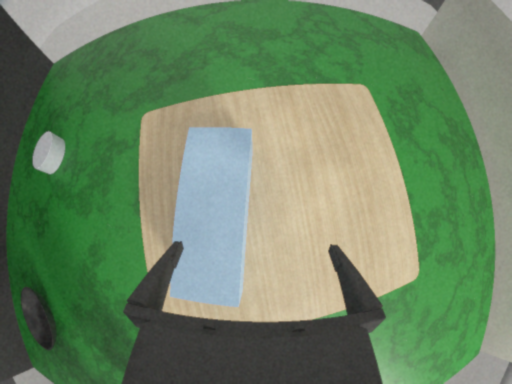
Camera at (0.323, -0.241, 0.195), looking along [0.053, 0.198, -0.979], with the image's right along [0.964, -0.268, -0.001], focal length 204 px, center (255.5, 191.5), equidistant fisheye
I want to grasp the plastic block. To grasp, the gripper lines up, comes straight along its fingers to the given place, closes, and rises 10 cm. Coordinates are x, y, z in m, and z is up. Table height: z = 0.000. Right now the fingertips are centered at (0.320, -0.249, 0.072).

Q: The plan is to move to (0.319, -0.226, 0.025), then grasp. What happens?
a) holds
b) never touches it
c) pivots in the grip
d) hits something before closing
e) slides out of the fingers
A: d

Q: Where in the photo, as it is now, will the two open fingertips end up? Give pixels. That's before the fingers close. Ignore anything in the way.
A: (194, 216) and (301, 219)

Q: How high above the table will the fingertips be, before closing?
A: 0.025 m

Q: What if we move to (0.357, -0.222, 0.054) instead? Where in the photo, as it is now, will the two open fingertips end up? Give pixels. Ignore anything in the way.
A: (231, 192) and (352, 195)

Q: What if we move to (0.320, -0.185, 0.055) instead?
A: (175, 160) and (294, 161)

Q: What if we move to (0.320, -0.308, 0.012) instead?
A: (223, 301) and (321, 300)

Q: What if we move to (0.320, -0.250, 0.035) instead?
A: (199, 242) and (312, 245)
